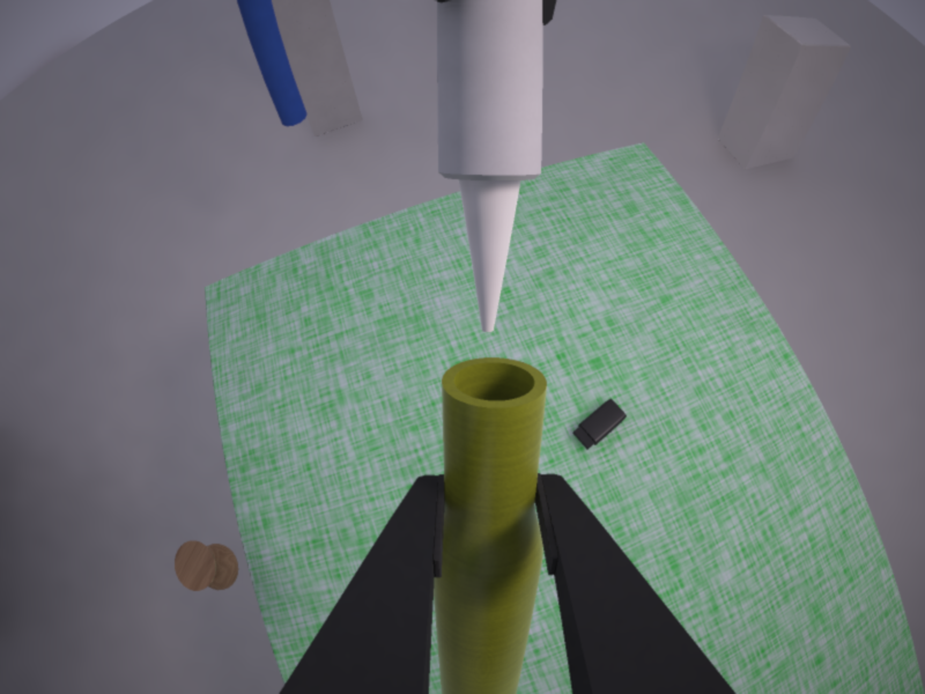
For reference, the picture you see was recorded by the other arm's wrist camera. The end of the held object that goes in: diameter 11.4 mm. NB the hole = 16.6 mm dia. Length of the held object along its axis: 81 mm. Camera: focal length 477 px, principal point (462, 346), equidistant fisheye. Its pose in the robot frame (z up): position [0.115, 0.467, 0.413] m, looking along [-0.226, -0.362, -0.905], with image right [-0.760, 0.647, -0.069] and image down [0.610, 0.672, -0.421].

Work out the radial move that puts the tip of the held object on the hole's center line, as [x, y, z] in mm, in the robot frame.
[-0.6, 1.8, 0.8]
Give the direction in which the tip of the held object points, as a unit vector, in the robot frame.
[0.46, 0.46, -0.76]
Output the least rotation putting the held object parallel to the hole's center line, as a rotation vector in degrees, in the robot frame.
[0, 0, 0]
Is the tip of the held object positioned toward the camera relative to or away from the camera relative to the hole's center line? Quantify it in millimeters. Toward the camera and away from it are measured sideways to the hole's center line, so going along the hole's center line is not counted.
1 mm away
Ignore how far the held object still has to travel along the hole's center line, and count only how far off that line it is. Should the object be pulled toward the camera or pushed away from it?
pulled
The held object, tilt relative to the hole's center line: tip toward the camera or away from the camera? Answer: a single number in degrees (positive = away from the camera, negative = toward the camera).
0.2
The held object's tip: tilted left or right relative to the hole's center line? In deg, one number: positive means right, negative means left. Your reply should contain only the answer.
0.2
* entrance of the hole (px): (494, 380)
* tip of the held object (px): (487, 329)
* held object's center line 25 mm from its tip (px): (489, 203)
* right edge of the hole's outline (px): (534, 381)
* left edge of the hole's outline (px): (454, 379)
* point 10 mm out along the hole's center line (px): (495, 335)
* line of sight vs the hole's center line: 61.7°
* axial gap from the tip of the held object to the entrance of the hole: 11 mm
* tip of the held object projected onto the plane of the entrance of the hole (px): (486, 377)
